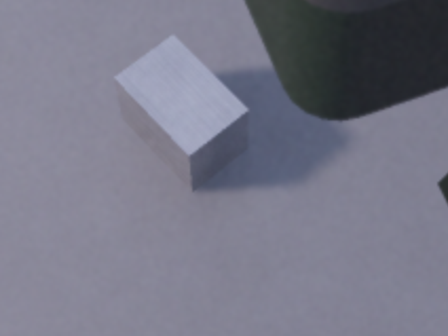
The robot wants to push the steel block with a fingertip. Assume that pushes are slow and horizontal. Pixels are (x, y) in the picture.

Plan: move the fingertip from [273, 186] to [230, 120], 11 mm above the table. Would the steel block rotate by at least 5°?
Yes.

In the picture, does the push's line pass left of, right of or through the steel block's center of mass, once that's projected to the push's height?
Right of it

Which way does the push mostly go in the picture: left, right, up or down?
up
